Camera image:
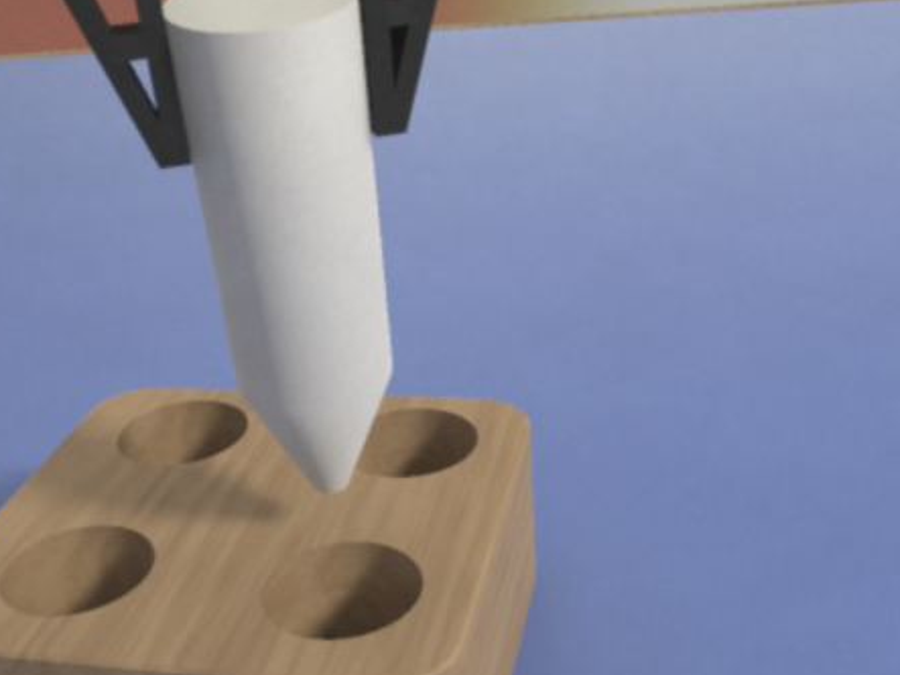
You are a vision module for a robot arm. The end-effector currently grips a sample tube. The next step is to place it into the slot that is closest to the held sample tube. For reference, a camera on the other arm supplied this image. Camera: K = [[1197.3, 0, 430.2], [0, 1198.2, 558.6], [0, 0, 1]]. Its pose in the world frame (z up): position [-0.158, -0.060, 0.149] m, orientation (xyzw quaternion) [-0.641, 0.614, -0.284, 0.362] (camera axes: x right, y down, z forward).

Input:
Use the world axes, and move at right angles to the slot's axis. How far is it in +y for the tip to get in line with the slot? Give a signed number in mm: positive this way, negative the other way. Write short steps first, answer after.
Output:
Move right ≈ -0.7 mm, along [0.23, -0.97, 0.00]
Move away from the camera ≈ -15.7 mm, along [0.97, 0.23, 0.00]
y: -0.7 × -0.97 + -15.7 × 0.23 = -2.9 mm
=> -2.9
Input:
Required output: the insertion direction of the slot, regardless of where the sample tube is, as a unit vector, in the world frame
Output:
[0.00, 0.00, -1.00]
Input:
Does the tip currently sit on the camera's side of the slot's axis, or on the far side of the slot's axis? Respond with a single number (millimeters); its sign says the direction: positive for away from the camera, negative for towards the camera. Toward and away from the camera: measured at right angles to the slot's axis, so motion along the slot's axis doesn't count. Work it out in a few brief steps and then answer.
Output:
Tip at (330,482), slot at (341,587)
Gap along the axis ≈ 10.3 mm
Pushed straight in, it lands at (338,533)
Its miss has a component of 54.4 px away from the camera
Scale that way ≈ 3.46 px/mm
Offset = 54.4 / 3.46 = 15.7 mm
=> 15.7
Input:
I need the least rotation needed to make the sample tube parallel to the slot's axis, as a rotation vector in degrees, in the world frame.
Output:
[-2, 7, 0]
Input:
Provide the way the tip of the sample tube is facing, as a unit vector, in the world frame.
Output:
[0.11, 0.03, -0.99]
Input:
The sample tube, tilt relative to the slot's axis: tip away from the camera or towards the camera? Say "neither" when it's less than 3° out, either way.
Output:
away
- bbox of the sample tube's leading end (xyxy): [312, 470, 348, 493]
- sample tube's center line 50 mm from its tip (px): (288,196)
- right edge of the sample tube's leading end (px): (348,479)
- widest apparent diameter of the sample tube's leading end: 36 px
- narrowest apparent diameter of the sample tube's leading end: 22 px
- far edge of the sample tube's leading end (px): (328,471)
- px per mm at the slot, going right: 6.3
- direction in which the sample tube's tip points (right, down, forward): [0.06, 0.74, 0.67]
